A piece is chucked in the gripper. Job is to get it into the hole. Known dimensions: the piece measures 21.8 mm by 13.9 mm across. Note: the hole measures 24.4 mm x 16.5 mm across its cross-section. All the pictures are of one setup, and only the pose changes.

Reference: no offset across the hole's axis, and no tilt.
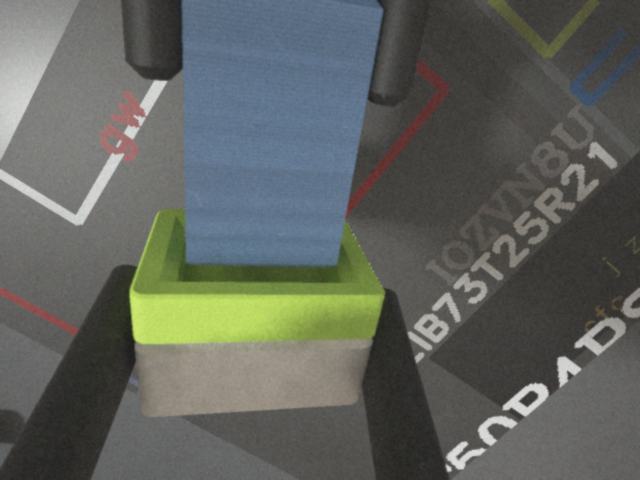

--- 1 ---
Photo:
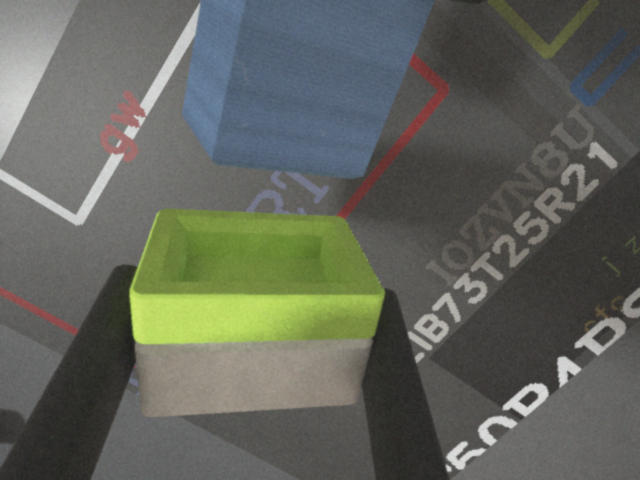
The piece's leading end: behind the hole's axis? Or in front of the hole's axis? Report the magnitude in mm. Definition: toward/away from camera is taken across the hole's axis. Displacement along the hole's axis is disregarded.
in front, 2.4 mm
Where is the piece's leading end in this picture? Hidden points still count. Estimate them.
(273, 152)
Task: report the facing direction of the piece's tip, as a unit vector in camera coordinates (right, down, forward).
[-0.32, 0.82, 0.47]
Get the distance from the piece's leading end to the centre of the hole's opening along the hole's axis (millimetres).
16.4 mm

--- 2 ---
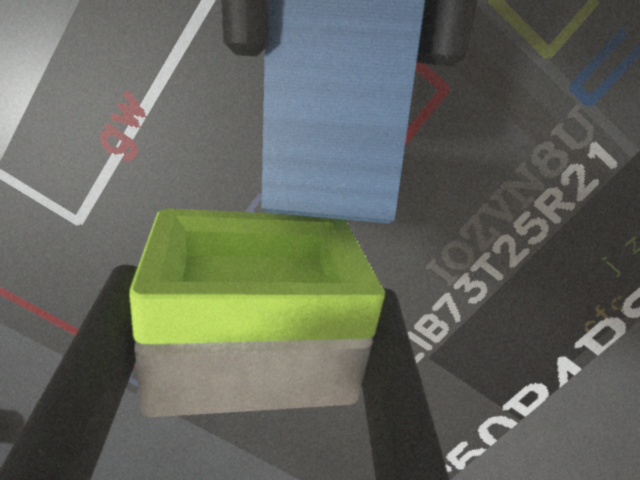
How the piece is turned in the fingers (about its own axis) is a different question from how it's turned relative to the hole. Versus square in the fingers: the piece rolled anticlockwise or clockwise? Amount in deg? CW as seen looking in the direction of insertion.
clockwise, 16°
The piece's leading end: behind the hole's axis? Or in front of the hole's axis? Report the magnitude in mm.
behind, 10.0 mm
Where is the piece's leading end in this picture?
(329, 208)
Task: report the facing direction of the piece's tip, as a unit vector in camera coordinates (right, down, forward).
[-0.07, 0.94, 0.34]
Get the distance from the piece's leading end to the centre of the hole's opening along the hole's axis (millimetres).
4.0 mm

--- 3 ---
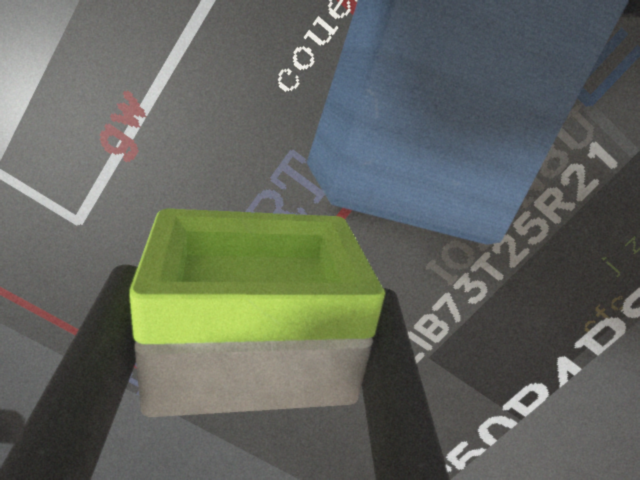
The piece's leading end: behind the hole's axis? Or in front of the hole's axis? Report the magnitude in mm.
in front, 9.7 mm
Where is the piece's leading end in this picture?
(395, 206)
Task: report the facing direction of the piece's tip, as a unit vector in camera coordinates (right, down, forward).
[-0.31, 0.88, 0.35]
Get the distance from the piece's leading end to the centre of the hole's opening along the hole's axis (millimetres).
14.1 mm

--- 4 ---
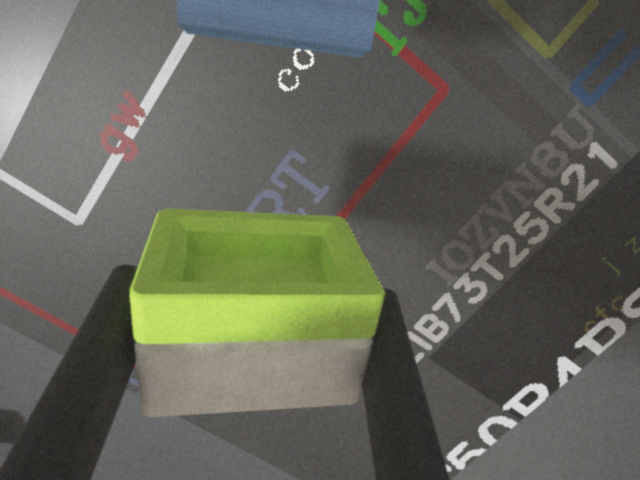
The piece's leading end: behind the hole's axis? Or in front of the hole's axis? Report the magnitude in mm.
behind, 0.1 mm
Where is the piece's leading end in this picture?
(272, 42)
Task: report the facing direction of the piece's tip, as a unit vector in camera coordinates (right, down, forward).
[-0.14, 0.88, 0.46]
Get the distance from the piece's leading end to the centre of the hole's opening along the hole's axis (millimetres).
29.9 mm

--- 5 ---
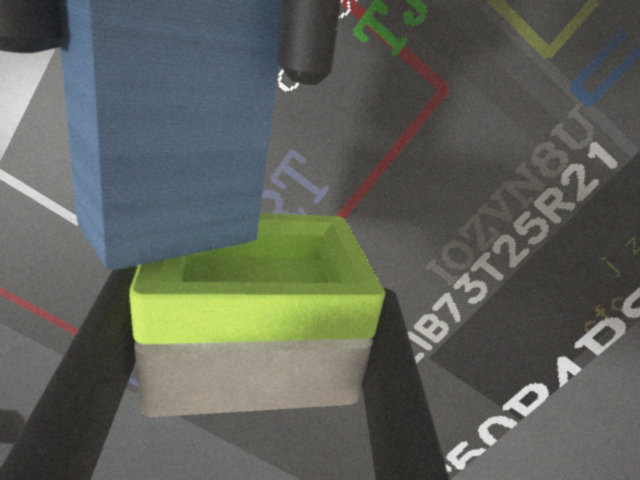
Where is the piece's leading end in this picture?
(170, 236)
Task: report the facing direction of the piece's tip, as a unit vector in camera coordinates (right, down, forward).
[-0.18, 0.87, 0.45]
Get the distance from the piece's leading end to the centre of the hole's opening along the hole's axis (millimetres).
1.5 mm

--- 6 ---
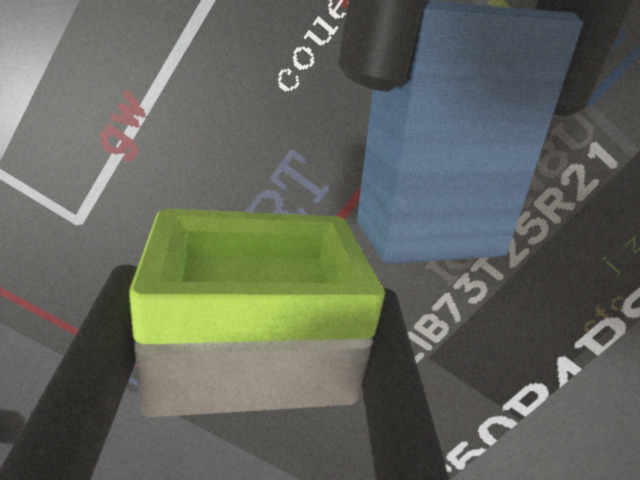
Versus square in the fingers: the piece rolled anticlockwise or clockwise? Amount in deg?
clockwise, 2°
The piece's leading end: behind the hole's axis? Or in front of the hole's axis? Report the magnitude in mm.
behind, 9.6 mm
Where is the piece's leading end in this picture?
(427, 242)
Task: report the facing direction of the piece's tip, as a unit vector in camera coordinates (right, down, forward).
[-0.07, 0.88, 0.48]
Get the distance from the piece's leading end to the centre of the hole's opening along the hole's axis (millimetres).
1.7 mm

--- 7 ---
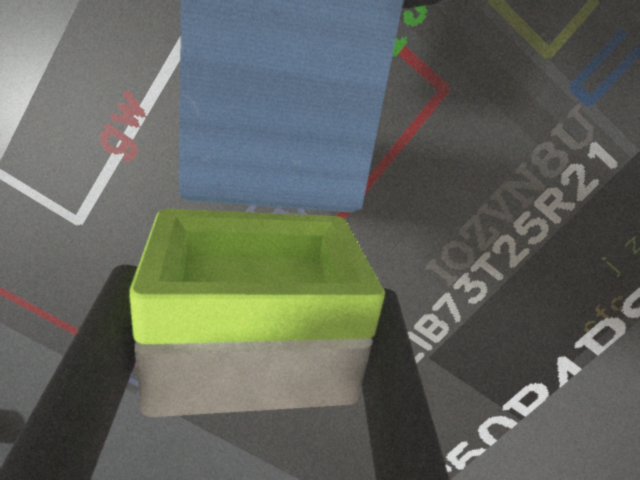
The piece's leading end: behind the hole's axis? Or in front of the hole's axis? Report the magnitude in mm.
in front, 6.2 mm
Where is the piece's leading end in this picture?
(269, 191)
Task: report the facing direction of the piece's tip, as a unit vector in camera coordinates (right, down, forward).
[-0.15, 0.90, 0.40]
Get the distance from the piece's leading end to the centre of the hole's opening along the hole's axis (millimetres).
12.1 mm
